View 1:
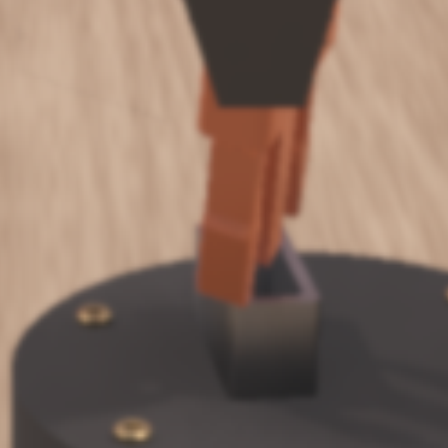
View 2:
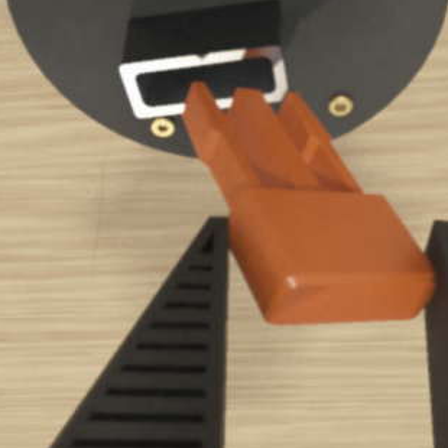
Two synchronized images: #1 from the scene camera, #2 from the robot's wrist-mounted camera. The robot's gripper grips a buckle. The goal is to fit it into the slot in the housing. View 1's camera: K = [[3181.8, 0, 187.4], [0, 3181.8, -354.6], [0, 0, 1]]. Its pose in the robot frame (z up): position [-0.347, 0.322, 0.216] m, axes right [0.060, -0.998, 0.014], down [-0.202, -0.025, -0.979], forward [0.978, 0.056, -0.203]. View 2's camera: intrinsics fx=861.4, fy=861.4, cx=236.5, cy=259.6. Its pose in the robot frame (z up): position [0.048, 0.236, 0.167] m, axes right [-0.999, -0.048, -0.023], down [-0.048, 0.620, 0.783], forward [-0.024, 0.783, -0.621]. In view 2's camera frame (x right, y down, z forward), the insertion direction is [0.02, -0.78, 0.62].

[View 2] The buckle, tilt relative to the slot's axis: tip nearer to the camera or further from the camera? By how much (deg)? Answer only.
further, 5°

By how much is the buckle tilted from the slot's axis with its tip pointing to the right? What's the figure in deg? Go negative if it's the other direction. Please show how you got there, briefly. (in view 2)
Tip at (240, 104)
30 mm back along its center line: (309, 220)
If it were straight, that would be at (236, 237)
The difference has a component of 71.5 px to the right
At about 6.64 px/mm, that's 71.5 / 6.64 = 10.8 mm
Its rear end leans asin(10.8 / 30) = 21° that way, so its tip points to the left
So: -21

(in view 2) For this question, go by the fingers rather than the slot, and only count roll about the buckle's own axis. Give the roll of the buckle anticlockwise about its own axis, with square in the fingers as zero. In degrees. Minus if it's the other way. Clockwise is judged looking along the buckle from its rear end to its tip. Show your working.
Across its tip, its midline runs from (186, 98) to (291, 109)
Square in the fingers, that would run from (183, 116) to (296, 92)
So it's rolled about 20° clockwise
So: -20

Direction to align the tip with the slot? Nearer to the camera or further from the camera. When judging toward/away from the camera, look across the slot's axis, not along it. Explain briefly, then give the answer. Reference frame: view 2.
View 2: tip at (240, 104), slot at (205, 83)
View 1: tip at (249, 249), slot at (256, 260)
Let g be the gap along the axis, d the offset away from view 2's camera, and s the offset to the right in view 2
s ≈ 6.3 mm
In view 2 it looks 3.1 mm out along the axis: 0.64 g + 0.76 d - 0.02 s = 3.1
In view 1 it looks 1.5 mm out along the axis: 0.92 g + 0.01 d - 0.38 s = 1.5
Solving: g = 4.2 mm, d = 0.7 mm
So: nearer

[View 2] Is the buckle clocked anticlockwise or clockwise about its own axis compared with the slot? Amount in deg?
clockwise, 31°

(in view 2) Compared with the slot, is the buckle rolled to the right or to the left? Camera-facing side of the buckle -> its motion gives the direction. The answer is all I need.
right

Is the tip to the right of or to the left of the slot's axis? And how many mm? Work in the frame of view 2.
right, 6.3 mm
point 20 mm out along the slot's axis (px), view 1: (258, 118)
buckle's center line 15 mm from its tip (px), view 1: (258, 163)
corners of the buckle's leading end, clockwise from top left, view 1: (254, 192), (302, 208), (244, 308), (195, 290)
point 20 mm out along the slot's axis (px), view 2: (199, 165)
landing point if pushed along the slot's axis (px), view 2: (241, 88)
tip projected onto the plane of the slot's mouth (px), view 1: (249, 279)

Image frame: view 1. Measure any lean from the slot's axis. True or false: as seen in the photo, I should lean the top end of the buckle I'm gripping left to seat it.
True

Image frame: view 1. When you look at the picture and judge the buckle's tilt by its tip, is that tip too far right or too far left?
The tip is too far left.
